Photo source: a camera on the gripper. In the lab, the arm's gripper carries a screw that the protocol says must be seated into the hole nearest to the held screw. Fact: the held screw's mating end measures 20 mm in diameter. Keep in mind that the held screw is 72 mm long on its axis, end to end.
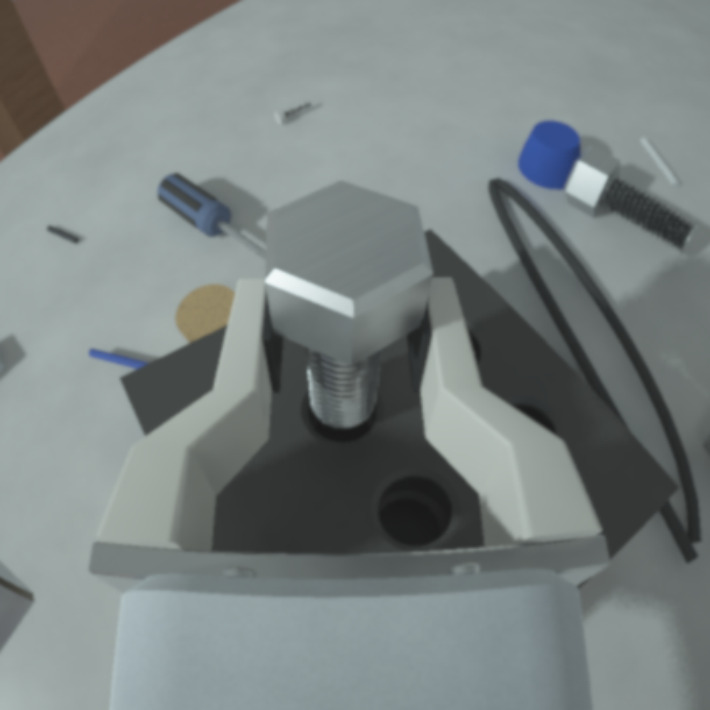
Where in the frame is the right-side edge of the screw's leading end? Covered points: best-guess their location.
(373, 399)

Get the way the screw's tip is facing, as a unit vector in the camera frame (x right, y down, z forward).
[0.01, 0.55, 0.83]

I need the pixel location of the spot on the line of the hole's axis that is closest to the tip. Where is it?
(342, 401)

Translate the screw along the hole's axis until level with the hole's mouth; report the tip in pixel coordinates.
(342, 406)

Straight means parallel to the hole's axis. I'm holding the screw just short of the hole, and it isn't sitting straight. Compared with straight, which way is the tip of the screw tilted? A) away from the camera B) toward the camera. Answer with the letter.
A

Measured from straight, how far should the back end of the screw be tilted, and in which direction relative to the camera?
3°, away from the camera

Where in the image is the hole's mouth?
(342, 408)

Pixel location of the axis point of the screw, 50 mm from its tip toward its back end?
(345, 301)

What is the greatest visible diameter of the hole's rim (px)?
70 px

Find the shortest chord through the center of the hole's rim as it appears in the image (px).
61 px

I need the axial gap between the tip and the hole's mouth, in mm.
4.4 mm

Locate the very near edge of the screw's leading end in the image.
(342, 427)

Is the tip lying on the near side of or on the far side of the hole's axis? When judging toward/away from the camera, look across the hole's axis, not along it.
far side

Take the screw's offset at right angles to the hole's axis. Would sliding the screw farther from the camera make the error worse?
Yes

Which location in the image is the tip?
(342, 399)
